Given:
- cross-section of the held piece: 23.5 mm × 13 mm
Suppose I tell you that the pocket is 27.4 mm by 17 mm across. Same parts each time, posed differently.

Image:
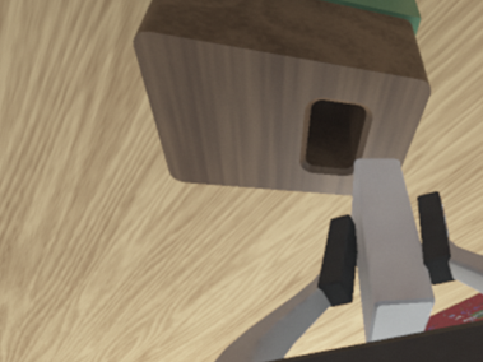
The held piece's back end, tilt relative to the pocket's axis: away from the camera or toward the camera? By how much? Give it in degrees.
6 degrees toward

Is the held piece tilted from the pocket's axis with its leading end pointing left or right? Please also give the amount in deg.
1 degree left

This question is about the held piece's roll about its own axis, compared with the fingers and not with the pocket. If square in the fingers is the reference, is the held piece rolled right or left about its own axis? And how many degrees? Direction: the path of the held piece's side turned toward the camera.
24 degrees right

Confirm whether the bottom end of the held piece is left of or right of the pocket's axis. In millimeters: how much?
10.8 mm right

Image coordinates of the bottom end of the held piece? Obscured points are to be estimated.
(374, 188)

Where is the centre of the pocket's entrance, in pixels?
(334, 141)

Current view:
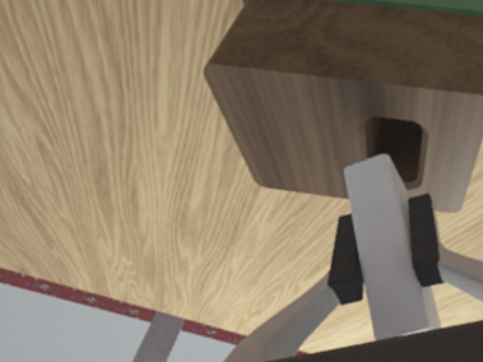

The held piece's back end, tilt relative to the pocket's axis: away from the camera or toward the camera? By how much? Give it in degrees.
3 degrees away

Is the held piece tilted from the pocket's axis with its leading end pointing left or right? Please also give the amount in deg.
21 degrees left

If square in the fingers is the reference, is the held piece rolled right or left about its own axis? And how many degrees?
1 degree left

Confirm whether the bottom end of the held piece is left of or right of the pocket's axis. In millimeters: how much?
2.9 mm left

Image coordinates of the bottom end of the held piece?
(377, 179)

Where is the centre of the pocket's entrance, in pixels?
(392, 157)

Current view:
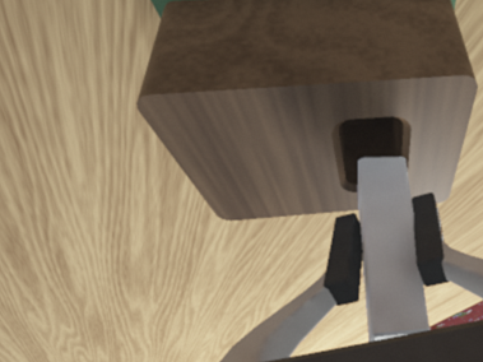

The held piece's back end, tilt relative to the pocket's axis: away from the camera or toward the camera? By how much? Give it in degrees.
4 degrees away

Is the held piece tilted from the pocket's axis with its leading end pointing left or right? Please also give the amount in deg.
1 degree right

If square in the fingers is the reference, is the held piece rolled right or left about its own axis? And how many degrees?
20 degrees right

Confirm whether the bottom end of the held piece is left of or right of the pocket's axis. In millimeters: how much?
1.3 mm right

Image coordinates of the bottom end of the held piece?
(379, 179)

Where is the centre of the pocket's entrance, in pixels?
(372, 159)

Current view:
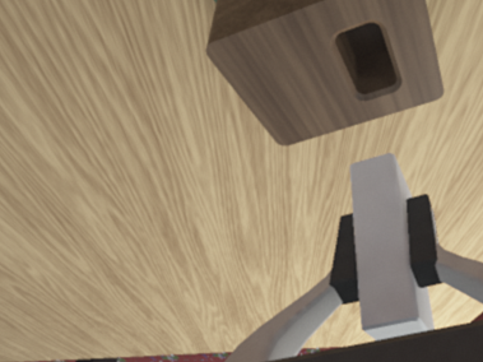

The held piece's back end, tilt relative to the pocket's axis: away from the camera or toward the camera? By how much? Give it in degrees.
0 degrees

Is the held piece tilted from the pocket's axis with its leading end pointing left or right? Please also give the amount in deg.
0 degrees

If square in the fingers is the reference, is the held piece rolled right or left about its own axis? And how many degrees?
0 degrees

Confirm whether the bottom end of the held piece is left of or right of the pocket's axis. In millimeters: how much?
0.0 mm

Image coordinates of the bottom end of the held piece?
(382, 181)

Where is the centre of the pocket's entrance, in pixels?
(368, 64)

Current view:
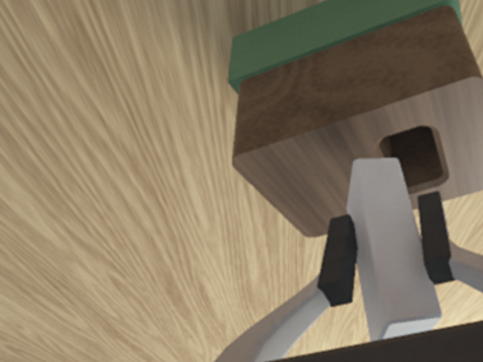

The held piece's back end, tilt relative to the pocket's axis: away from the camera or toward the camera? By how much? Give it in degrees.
0 degrees

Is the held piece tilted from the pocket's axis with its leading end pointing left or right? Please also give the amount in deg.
3 degrees left

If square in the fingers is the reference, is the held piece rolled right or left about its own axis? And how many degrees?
27 degrees right

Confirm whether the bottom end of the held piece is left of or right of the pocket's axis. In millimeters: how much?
14.5 mm left

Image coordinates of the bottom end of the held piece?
(370, 184)

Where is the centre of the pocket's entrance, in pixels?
(414, 163)

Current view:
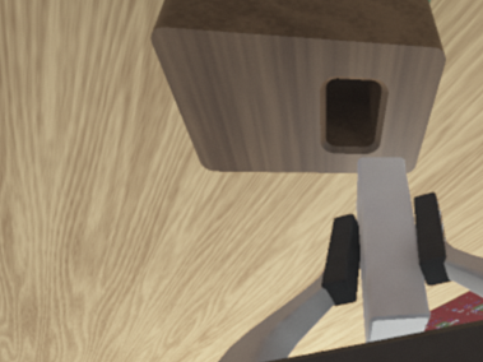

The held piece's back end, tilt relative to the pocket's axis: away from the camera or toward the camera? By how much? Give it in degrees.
2 degrees toward

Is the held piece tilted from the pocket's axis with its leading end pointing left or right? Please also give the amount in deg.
0 degrees

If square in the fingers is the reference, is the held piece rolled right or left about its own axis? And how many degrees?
22 degrees right

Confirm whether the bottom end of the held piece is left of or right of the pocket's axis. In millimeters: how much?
6.1 mm right

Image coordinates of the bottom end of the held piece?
(378, 184)

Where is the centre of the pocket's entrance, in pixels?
(352, 119)
